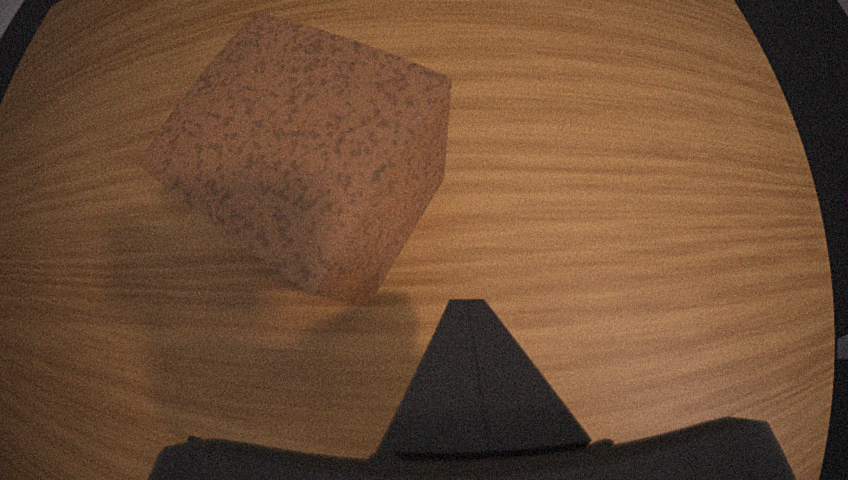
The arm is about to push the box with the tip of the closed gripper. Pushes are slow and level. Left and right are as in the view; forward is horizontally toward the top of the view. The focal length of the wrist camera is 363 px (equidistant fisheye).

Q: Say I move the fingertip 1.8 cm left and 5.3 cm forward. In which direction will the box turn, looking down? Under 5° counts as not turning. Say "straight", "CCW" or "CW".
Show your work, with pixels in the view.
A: The push goes from [465, 313] to [407, 150].
In the view, it goes mostly up.
The center of mass is at [310, 168].
The push's line passes right of the center of mass.
Pushing up, right of the center of mass, turns it counterclockwise.
Answer: CCW
